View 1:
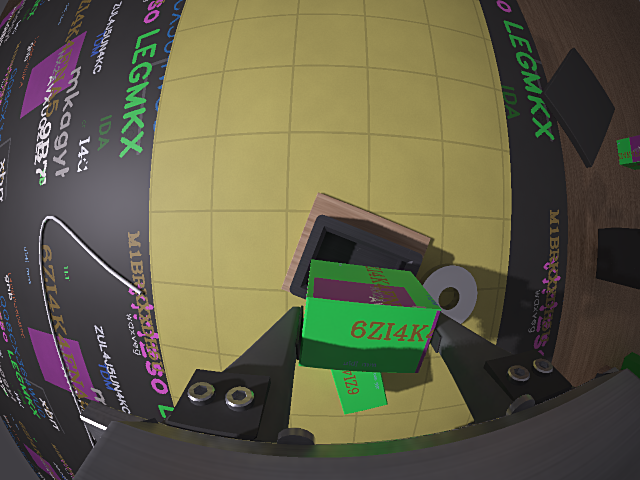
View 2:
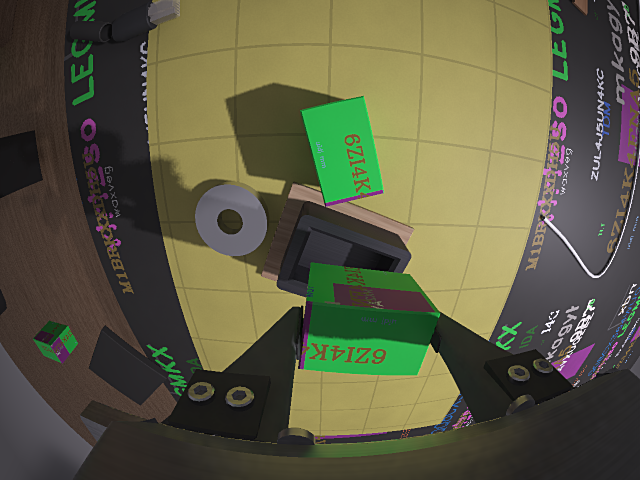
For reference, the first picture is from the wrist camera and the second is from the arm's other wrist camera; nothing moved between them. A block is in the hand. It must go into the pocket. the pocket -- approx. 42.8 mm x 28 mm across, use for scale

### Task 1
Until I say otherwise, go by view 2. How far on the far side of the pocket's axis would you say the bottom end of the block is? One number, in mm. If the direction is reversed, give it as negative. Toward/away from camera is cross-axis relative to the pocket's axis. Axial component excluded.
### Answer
-2
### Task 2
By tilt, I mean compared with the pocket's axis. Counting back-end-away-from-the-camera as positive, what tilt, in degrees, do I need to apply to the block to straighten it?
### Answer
10 degrees
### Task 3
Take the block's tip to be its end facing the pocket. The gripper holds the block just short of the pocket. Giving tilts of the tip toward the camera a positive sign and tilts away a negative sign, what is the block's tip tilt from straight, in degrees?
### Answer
-10°
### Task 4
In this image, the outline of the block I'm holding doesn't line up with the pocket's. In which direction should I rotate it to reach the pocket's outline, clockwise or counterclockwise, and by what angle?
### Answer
Clockwise, 13°.
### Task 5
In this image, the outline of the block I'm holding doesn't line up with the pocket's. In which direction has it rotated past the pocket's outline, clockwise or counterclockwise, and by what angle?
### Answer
Counterclockwise, 13°.
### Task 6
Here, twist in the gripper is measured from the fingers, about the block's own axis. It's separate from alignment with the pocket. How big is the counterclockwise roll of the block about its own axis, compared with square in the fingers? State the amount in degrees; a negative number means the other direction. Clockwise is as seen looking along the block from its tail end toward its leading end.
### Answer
-8
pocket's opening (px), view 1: (357, 274)
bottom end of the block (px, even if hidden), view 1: (356, 293)
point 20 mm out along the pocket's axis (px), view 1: (362, 284)
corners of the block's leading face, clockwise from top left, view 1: (312, 260), (408, 272), (395, 322), (305, 313)
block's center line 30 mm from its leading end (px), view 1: (368, 336)
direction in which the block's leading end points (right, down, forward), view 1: [-0.01, -0.25, 0.97]
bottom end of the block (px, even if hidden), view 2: (356, 296)
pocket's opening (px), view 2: (343, 271)
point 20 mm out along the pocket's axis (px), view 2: (347, 296)
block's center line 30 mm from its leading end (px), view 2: (367, 339)
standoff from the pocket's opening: 24 mm
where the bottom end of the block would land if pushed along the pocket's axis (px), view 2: (350, 266)
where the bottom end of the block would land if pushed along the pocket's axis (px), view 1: (351, 280)
